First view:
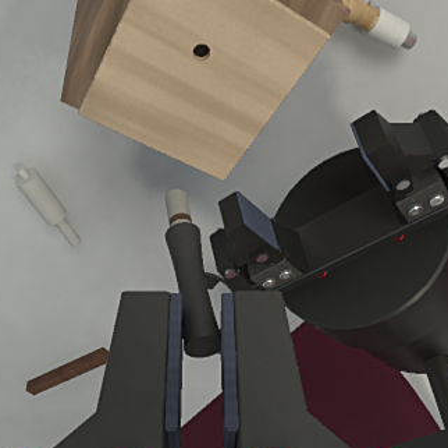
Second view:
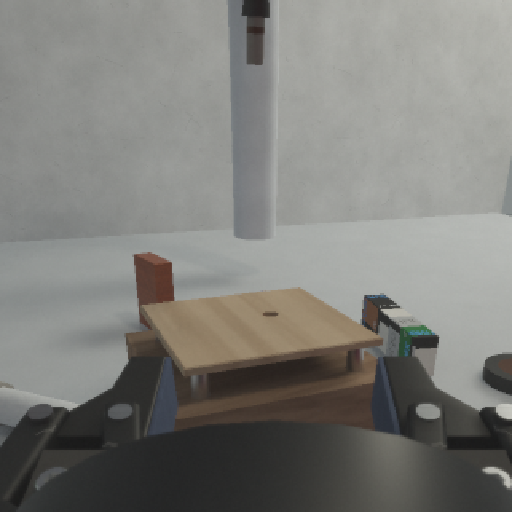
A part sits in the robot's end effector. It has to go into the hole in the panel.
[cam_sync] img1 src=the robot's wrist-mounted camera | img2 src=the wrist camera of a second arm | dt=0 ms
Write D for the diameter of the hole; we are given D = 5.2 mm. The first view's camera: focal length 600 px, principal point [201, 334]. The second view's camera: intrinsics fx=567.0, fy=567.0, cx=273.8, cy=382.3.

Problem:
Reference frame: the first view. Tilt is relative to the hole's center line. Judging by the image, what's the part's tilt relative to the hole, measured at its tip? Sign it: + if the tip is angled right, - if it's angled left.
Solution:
-6°
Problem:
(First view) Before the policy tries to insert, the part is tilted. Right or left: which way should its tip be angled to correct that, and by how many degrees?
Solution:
Right, 6 degrees
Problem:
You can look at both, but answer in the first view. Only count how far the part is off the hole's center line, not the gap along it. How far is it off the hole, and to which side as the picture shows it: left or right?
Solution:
9.0 mm to the left
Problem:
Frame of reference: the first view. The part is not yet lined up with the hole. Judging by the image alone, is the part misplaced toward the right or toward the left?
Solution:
Toward the left
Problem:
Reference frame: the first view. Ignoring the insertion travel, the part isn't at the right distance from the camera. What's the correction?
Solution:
Move it farther from the camera.
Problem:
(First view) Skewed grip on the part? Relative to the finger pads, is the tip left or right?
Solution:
Left
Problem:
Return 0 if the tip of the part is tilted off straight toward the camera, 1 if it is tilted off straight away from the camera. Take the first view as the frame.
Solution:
0
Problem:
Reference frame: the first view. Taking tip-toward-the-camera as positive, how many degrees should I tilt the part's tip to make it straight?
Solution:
-5 degrees
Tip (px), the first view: [175, 196]
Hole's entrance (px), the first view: [201, 52]
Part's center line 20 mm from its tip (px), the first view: [189, 268]
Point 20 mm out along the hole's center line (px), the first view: [205, 89]
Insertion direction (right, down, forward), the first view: [-0.05, -0.79, 0.61]
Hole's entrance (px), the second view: [270, 314]
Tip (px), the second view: [254, 64]
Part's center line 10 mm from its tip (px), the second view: [255, 21]
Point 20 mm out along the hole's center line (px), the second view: [271, 250]
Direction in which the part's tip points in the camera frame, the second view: [-0.05, 0.83, 0.55]
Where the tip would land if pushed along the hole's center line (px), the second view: [255, 305]
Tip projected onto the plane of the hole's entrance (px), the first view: [169, 39]
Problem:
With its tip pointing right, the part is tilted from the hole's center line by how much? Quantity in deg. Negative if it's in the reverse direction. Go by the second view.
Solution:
-2
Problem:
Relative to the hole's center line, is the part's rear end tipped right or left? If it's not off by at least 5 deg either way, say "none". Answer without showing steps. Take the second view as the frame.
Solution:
none
